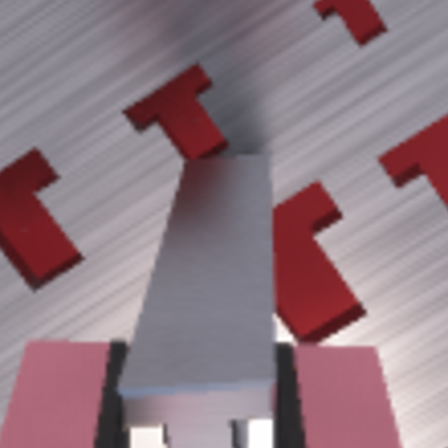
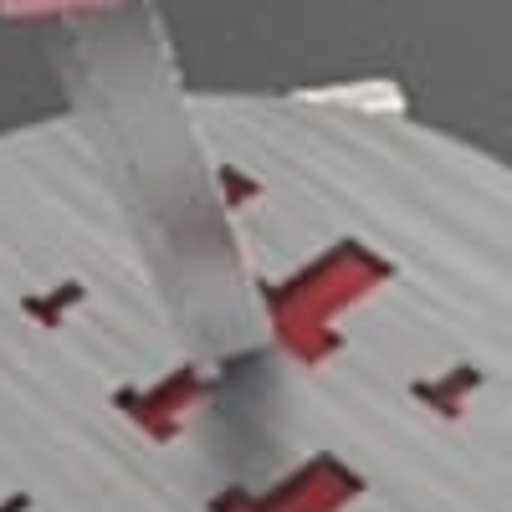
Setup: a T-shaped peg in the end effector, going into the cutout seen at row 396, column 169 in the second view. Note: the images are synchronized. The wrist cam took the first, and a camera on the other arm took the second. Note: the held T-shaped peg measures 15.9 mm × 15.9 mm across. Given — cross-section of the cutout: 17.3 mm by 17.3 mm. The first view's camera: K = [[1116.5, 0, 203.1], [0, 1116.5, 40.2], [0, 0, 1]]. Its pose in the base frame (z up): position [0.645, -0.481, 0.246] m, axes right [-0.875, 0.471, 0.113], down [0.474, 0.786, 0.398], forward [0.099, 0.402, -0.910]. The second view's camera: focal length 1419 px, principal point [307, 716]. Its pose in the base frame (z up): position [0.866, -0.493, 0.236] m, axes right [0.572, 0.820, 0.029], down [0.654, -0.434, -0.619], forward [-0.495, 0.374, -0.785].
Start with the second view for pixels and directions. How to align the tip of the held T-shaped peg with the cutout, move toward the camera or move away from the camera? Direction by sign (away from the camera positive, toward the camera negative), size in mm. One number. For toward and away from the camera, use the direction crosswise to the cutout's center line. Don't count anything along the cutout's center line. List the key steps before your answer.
The second view: tip at [233, 341], cutout at [169, 396]
The first view: tip at [231, 196], cutout at [185, 123]
Let g be the gap along the axis, d the offset away from the second view's camera, and s the offset to the right in the second view
s ≈ 14.7 mm
In the second view it looks 6.5 mm out along the axis: 0.71 g + 0.7 d - 0.03 s = 6.5
In the first view it looks 9.3 mm across the axis (right is positive): 0.99 d + 0.16 s = 9.3
Solving: g = 2.9 mm, d = 7.0 mm
Answer: -7.0

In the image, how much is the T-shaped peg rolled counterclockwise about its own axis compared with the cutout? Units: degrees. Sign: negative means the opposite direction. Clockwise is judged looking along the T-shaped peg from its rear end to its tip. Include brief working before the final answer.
Across its tip, its midline runs from [197, 354] to [269, 329]
Matched to the cutout, that would run from [205, 366] to [261, 317]
So it's rolled about 29° clockwise
Answer: -29

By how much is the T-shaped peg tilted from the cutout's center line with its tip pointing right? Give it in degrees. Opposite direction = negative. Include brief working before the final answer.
Tip at [233, 341]
50 mm back along its center line: [148, 136]
If it were straight, that would be at [181, 117]
The difference has a component of 37.4 px left
At about 6.14 px/mm, that's 37.4 / 6.14 = 6.1 mm
Its rear end leans asin(6.1 / 50) = 7° that way, so its tip points right
Answer: 7

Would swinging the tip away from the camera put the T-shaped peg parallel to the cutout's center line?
No
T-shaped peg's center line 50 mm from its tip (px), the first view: [221, 287]
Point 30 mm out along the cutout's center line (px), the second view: [133, 275]
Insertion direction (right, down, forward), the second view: [0.13, 0.51, 0.85]
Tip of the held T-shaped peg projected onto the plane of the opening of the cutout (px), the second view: [235, 351]
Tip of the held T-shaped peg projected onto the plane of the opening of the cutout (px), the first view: [231, 191]
